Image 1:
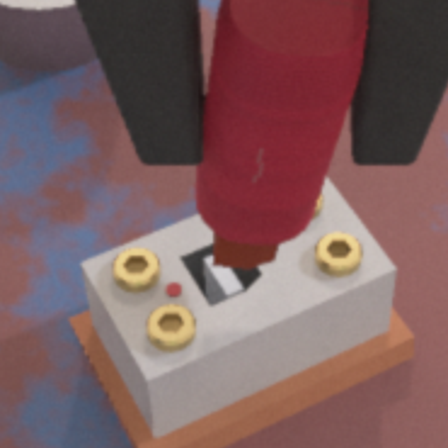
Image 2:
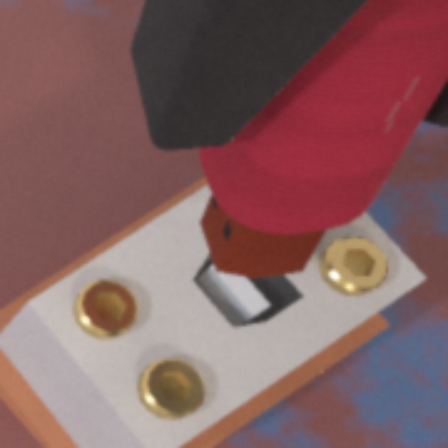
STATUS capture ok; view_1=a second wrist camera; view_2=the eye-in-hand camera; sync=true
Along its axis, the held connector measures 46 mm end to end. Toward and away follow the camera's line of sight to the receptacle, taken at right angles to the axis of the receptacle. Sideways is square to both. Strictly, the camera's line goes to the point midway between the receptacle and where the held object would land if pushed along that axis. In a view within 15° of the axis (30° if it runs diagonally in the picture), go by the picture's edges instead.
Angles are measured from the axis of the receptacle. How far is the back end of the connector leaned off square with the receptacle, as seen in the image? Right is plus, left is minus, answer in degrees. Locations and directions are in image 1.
6°
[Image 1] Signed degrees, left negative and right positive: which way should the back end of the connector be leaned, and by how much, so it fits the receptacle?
-6°
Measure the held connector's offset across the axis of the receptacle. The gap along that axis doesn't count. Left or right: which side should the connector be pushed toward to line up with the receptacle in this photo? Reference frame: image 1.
left
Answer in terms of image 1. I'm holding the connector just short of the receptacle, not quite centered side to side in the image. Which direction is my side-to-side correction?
Leftward.
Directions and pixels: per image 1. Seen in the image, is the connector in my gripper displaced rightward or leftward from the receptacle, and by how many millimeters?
Rightward, 2.7 mm
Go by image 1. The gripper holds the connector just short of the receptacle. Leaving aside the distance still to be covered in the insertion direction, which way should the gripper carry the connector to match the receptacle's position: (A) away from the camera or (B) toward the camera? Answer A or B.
A
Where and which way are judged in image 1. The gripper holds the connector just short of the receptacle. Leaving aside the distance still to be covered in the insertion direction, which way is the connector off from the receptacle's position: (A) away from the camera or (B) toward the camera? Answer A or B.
B
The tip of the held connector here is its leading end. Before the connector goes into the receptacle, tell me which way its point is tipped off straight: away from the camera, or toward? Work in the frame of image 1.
Away
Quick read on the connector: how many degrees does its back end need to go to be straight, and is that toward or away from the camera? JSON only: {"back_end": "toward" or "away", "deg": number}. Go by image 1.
{"back_end": "away", "deg": 12}
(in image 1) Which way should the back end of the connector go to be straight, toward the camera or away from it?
Away from the camera, by 12°.
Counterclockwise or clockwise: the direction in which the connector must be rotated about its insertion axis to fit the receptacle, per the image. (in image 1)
counterclockwise
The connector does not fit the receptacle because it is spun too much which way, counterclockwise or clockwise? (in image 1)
clockwise
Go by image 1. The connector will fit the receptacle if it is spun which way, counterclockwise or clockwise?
counterclockwise
